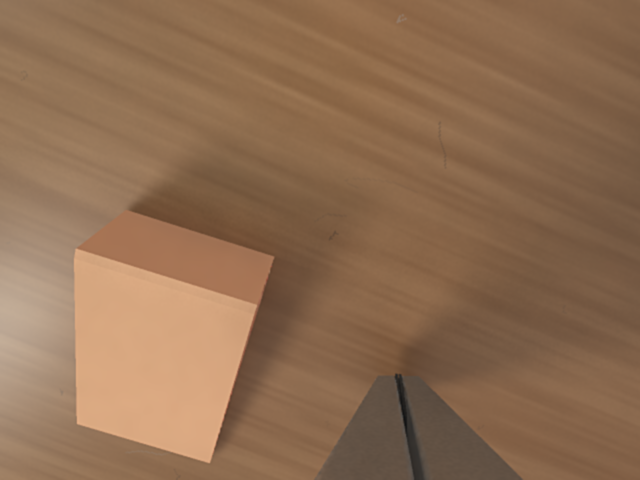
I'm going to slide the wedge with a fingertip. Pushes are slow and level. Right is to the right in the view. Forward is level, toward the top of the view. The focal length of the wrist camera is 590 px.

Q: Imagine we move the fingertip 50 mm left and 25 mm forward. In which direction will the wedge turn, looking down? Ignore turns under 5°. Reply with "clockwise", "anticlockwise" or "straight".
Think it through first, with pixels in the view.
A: The push goes from (397, 391) to (171, 284).
In the view, it goes mostly left.
The center of mass is at (168, 332). Projected to the push's height, it's at (172, 325).
The push's line passes above the center of mass.
Pushing left, above the center of mass, turns it counterclockwise.
Answer: anticlockwise
